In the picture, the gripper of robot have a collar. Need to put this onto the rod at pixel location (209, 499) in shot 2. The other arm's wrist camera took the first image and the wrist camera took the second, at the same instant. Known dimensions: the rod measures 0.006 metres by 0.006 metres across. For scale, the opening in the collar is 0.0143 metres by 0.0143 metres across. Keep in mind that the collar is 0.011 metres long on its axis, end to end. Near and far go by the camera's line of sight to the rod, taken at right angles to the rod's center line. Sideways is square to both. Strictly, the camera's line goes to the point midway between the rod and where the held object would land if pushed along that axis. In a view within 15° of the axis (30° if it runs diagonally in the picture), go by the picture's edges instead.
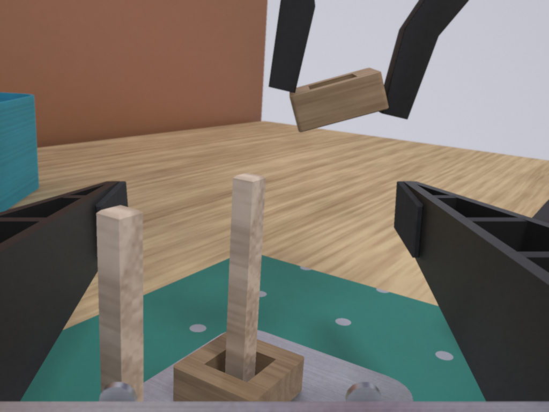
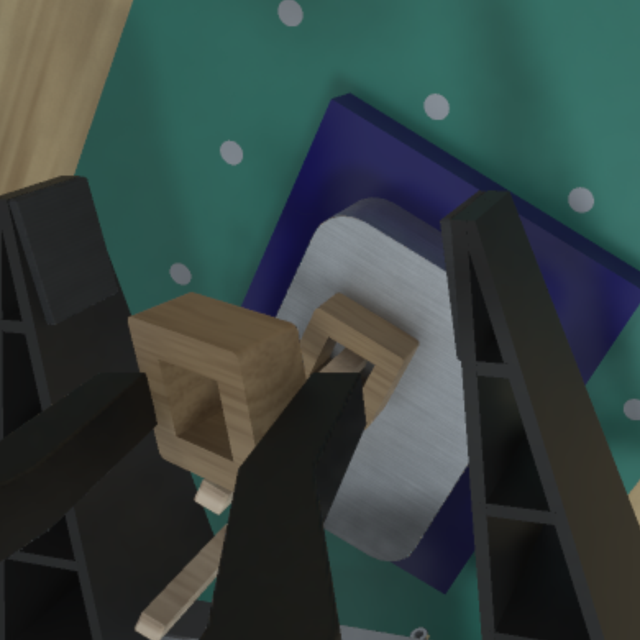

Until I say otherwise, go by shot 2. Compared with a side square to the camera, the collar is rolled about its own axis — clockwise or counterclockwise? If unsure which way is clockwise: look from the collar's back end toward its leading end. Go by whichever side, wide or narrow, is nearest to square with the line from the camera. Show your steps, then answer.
Across its leading end, its midline runs from [241, 305] to [267, 446]
Square to the camera, that would run from [215, 308] to [293, 447]
So it's rolled about 32° clockwise
=> Clockwise
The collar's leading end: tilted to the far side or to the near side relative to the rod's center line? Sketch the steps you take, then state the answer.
Leading end at [254, 378]
10 mm back along its center line: [199, 408]
If it were straight, that would be at [215, 410]
The difference has a component of 12.2 px to the far side
At about 4.89 px/mm, that's 12.2 / 4.89 = 2.5 mm
Its back end leans asin(2.5 / 10) = 14° that way, so its leading end points to the near side
=> Near side
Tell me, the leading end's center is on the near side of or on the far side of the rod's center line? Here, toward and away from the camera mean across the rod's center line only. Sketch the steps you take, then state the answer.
Shot 2: leading end at [254, 378], rod at [209, 499]
Shot 1: leading end at [339, 115], rod at [249, 175]
Let g be the gap along the axis, d the offset away from shot 2's camera, and s the offset downward in shot 2
s ≈ -10.7 mm
In shot 2 it looks -17.1 mm out along the axis: 0.79 g + 0.62 d + 0.02 s = -17.1
In shot 1 it looks 20.1 mm out along the axis: 0.98 g - 0.13 d - 0.17 s = 20.1
Solving: g = 12.9 mm, d = -43.6 mm
=> Near side
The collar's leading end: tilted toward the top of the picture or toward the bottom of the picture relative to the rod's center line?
Down
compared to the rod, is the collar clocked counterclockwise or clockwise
counterclockwise
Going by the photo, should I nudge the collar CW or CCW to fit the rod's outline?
Nudge it 30° CW.
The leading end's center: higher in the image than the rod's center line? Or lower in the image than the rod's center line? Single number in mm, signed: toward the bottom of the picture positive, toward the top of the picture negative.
-10.7
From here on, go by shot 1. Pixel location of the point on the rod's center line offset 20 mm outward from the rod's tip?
[253, 95]
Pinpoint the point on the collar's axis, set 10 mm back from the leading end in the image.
[332, 83]
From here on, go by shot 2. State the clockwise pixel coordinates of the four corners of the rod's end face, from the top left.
[202, 485], [223, 497], [215, 513], [195, 501]
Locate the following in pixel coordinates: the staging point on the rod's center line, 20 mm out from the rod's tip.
[134, 572]
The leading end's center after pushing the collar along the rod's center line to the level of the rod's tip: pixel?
[297, 343]
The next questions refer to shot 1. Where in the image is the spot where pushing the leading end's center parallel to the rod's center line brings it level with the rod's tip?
[336, 155]
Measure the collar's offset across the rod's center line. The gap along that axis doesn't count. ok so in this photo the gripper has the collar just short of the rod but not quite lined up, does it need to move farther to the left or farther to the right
farther to the left
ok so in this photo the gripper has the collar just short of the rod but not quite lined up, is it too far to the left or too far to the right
too far to the right
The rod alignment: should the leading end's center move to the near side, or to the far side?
Near side
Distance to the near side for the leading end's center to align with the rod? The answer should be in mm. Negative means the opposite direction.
37.8
